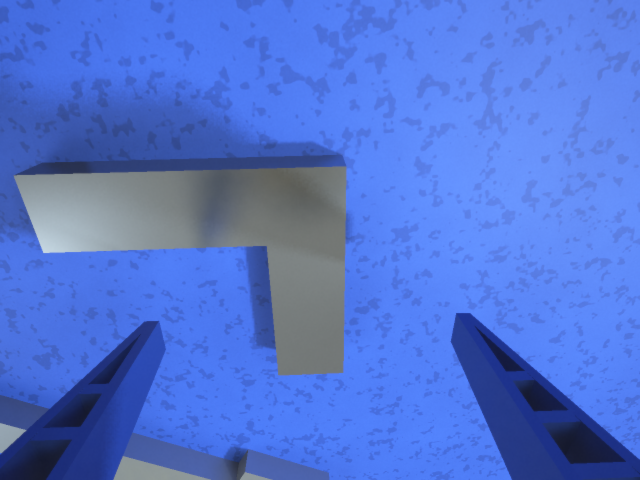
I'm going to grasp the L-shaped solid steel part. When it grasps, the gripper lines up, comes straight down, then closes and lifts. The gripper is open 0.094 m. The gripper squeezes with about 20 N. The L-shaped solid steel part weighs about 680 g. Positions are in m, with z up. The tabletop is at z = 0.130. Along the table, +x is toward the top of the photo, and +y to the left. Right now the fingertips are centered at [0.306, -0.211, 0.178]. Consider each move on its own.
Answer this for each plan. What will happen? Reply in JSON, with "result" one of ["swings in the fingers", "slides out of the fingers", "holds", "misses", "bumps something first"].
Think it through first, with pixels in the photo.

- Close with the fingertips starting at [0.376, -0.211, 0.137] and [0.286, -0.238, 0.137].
Open fingertips: [305, 86] and [370, 303]
Their height above the table: 0.007 m
Way in: clear.
The fingers overlap it by 0.009 m from their tips.
They meet a corner or a slope.
That's too steep for friction to hold.
Answer: {"result": "slides out of the fingers"}

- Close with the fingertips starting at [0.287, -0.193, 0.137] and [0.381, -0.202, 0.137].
Open fingertips: [267, 302] and [279, 71]
Their height above the table: 0.007 m
Way in: a finger hits the L-shaped solid steel part at [273, 324].
Answer: {"result": "bumps something first"}

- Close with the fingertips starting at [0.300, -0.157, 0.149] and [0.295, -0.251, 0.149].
Open fingertips: [171, 295] and [406, 300]
Their height above the table: 0.019 m
Way in: clear.
Between the pads: nothing. They close 0.003 m short of it.
Answer: {"result": "misses"}

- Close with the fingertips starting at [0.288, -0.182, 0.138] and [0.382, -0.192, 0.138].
Open fingertips: [242, 302] and [246, 66]
Their height above the table: 0.008 m
Way in: clear.
The fingers overlap it by 0.008 m from their tips.
Width at the pads: 0.031 m
Once gripped, the pads press on it about 5° from head-on.
Weight: about 680 g
Center of mass: [241, 244], 0.017 m horizontally from the middle of where it's gripped
The pads can hold that.
Answer: {"result": "holds"}

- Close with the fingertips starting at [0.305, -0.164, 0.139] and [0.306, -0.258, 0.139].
Open fingertips: [193, 271] and [420, 266]
Their height above the table: 0.009 m
Way in: clear.
The fingers overlap it by 0.007 m from their tips.
Width at the pads: 0.029 m
Once gripped, the pads press on it head-on.
Weight: about 680 g
Center of mass: [241, 244], 0.030 m horizontally from the middle of where it's gripped
The pads can hold that.
Answer: {"result": "holds"}

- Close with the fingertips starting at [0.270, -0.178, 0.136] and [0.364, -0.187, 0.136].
Open fingertips: [237, 332] and [239, 123]
Their height above the table: 0.006 m
Way in: clear.
The fingers overlap it by 0.011 m from their tips.
Width at the pads: 0.030 m
Once gripped, the pads press on it head-on.
Weight: about 680 g
Center of mass: [241, 244], 0.017 m horizontally from the middle of where it's gripped
The pads can hold that.
Answer: {"result": "holds"}
